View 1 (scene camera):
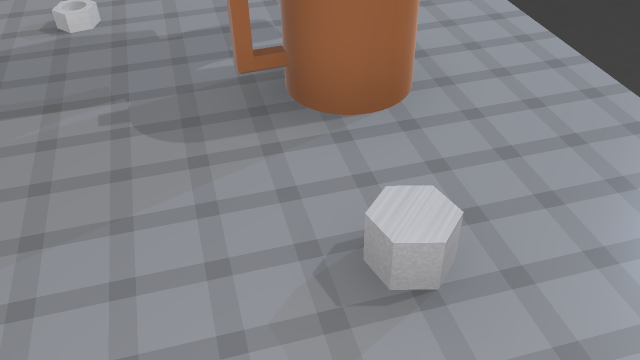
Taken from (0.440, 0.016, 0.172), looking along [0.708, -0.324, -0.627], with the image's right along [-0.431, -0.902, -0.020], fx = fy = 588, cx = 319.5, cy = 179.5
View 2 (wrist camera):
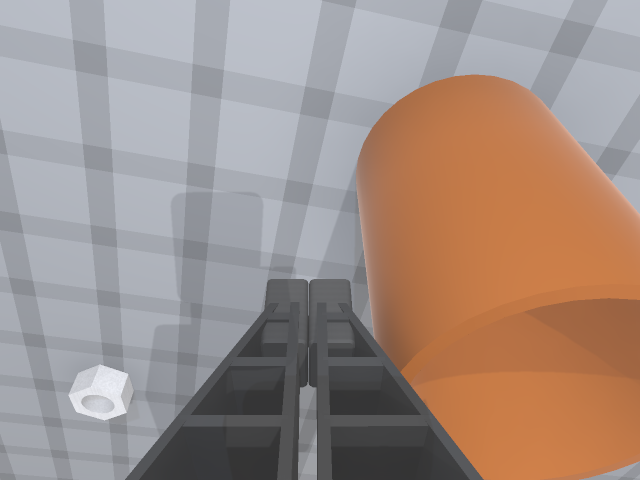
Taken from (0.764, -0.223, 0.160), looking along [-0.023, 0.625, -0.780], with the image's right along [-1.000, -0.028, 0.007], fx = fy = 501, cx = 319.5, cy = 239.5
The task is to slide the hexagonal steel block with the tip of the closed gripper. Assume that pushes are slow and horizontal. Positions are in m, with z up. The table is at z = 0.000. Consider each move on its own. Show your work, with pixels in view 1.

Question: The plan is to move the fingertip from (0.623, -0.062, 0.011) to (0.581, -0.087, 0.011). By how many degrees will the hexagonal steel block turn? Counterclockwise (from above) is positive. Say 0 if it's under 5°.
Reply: Center of mass: (411, 236)
Path: (308, 180) to (408, 222)
Looking along the push, its line passes 0.007 m left of the center of mass.
Pushing on the left turns it clockwise.
Answer: -34

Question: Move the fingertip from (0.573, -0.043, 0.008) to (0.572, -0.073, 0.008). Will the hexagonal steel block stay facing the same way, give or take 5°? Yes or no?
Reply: Center of mass: (411, 236)
Path: (317, 278) to (388, 253)
Looking along the push, its line passes 0.001 m right of the center of mass.
That leaves almost no lever to turn it.
Answer: Yes

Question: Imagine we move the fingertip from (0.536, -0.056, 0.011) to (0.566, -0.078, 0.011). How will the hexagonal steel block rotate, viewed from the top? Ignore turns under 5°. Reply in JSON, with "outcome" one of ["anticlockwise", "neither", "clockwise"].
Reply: Center of mass: (411, 236)
Path: (403, 335) to (410, 253)
The line of the push goes through the center of mass.
That leaves almost no lever to turn it.
Answer: {"outcome": "neither"}

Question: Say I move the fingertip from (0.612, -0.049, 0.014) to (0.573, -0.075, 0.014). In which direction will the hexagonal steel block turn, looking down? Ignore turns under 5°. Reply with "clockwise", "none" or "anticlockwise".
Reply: Center of mass: (411, 236)
Path: (289, 199) to (393, 238)
Looking along the push, its line passes 0.006 m right of the center of mass.
Pushing on the right turns it counterclockwise.
Answer: anticlockwise

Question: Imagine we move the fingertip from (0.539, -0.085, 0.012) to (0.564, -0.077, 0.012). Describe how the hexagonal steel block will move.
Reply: Center of mass: (411, 236)
Path: (470, 297) to (411, 256)
Looking along the push, its line passes 0.008 m left of the center of mass.
Pushing on the left turns it clockwise.
Answer: It slides, and turns clockwise by about 20° (seen from above).

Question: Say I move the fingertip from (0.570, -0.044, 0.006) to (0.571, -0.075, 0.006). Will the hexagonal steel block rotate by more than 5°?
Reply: Center of mass: (411, 236)
Path: (323, 287) to (395, 256)
Looking along the push, its line passes 0.001 m right of the center of mass.
That leaves almost no lever to turn it.
Answer: No
